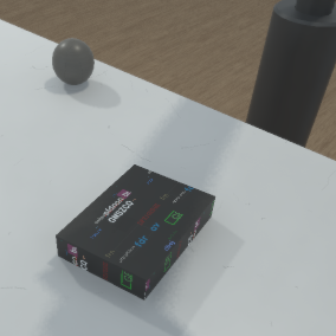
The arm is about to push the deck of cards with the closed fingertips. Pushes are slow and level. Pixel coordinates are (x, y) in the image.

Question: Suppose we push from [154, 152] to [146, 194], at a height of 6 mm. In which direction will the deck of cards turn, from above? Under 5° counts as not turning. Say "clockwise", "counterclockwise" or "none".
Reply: none
